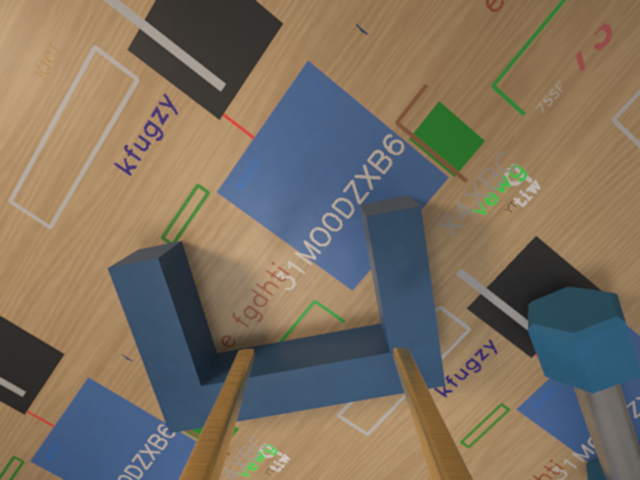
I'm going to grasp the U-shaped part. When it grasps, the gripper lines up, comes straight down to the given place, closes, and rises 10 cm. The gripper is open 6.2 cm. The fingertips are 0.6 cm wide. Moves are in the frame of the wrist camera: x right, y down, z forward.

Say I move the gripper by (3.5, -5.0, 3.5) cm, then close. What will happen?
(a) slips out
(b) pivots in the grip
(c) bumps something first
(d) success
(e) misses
b
